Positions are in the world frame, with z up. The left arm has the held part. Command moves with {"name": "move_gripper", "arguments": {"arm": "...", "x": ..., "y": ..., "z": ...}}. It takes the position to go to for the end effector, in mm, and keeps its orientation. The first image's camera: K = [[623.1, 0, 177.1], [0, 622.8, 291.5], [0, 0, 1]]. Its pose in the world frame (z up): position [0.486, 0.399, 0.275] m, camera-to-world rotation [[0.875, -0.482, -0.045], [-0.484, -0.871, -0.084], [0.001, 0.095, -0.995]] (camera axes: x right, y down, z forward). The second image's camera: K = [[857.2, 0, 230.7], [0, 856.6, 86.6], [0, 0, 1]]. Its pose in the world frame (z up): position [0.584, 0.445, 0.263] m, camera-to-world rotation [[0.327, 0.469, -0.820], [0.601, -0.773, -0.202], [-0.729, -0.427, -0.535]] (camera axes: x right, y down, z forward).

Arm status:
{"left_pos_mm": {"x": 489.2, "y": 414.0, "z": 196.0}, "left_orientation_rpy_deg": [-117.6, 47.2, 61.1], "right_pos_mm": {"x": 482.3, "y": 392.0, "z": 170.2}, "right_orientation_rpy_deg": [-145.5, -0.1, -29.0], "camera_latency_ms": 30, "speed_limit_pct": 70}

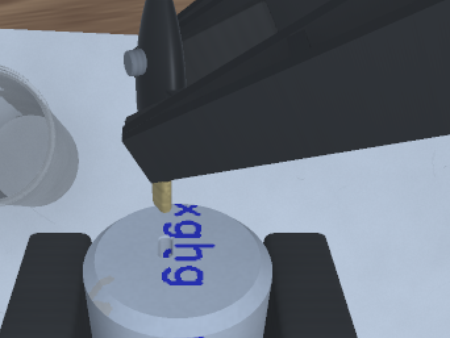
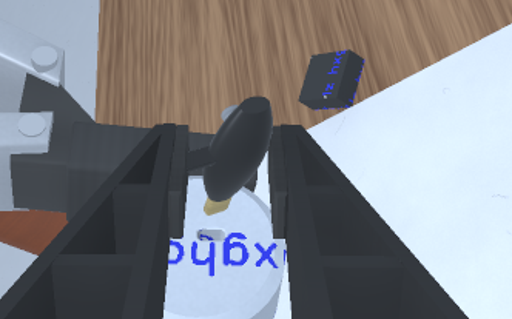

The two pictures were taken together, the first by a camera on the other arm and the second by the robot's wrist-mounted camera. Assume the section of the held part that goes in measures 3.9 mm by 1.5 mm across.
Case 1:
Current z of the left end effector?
196.0
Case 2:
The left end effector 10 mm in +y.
{"name": "move_gripper", "arguments": {"arm": "left", "x": 489.2, "y": 424.0, "z": 196.0}}
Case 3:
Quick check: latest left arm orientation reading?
[-117.6, 47.2, 61.1]
